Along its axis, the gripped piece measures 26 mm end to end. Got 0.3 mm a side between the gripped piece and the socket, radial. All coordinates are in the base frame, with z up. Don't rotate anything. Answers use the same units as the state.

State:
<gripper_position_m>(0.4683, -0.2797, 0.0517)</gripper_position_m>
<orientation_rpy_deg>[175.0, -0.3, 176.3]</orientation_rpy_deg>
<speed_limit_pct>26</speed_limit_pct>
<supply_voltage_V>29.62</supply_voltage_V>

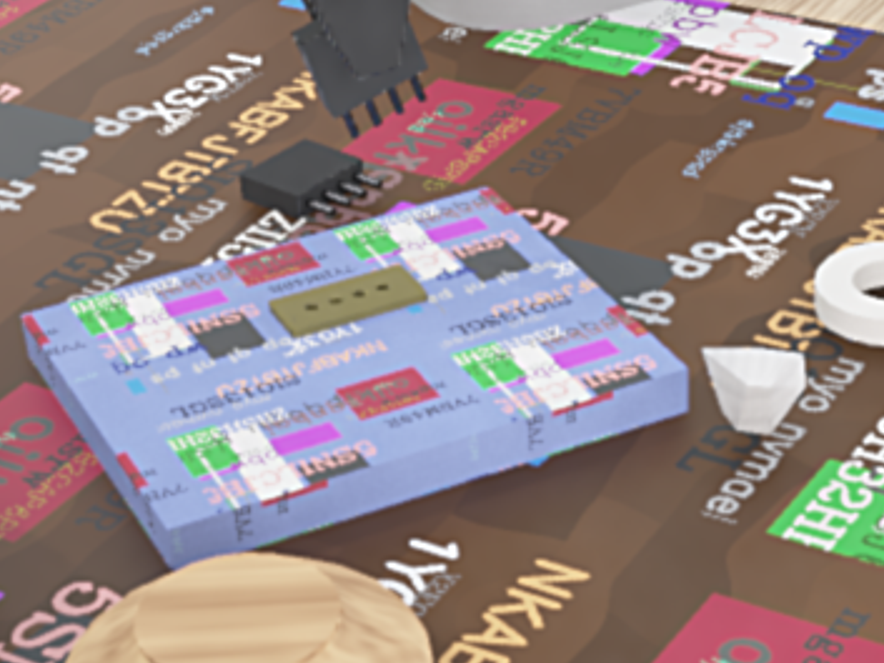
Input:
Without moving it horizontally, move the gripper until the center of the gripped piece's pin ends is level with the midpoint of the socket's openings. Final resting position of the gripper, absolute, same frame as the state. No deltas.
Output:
(0.4683, -0.2797, 0.0251)

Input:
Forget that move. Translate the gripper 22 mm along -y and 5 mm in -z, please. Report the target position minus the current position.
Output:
(0.0000, -0.0220, -0.0050)
